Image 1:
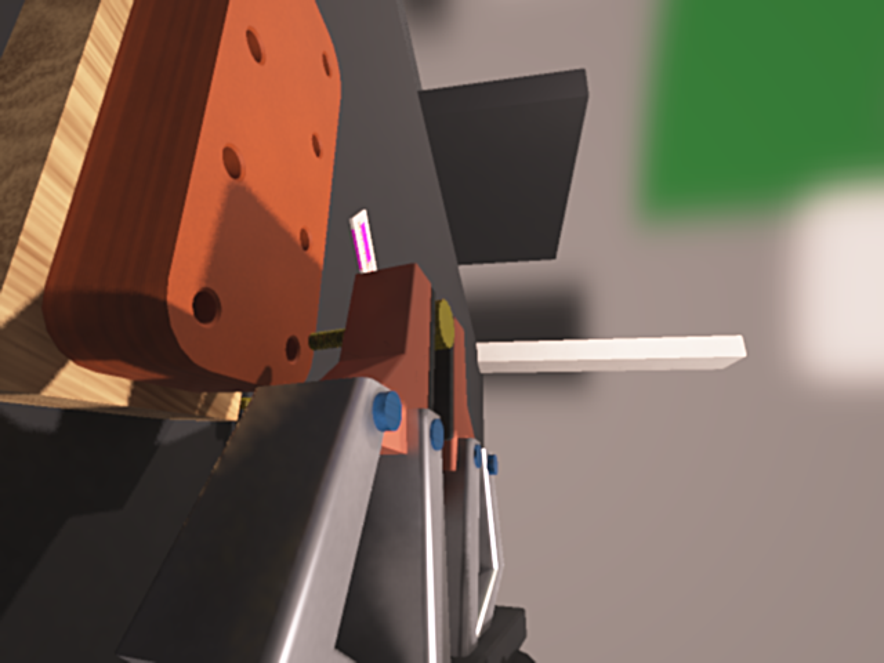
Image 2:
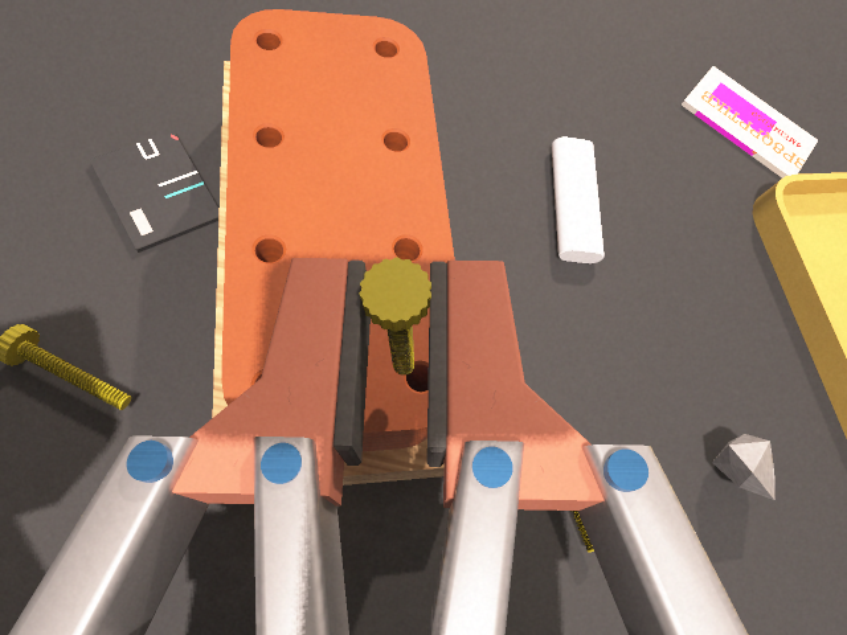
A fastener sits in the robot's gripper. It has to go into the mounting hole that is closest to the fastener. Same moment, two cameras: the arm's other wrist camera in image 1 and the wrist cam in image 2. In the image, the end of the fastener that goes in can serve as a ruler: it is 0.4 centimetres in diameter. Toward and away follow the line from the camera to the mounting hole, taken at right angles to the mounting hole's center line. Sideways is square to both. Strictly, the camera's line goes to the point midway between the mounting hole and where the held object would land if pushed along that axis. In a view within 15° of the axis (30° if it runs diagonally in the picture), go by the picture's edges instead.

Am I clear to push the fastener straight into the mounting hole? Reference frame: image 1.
No. Swing the fastener's rear end 5° down in the image and 9° away from the camera, pivoting on its tip. Move the fastener 1.6 mm down in the image and 4.1 mm away from the camera. Then push it straight in.
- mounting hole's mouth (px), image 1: (293, 349)
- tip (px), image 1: (312, 342)
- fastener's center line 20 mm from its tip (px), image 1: (396, 330)
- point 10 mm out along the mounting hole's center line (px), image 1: (334, 348)
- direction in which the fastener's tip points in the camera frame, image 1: [-0.94, 0.12, 0.32]
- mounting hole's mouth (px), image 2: (420, 377)
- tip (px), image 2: (403, 365)
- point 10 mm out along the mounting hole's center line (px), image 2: (430, 361)
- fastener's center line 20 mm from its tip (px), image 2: (399, 321)
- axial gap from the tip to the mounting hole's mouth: 6.9 mm
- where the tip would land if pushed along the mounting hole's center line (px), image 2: (398, 376)
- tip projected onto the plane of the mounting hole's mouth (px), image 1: (283, 342)
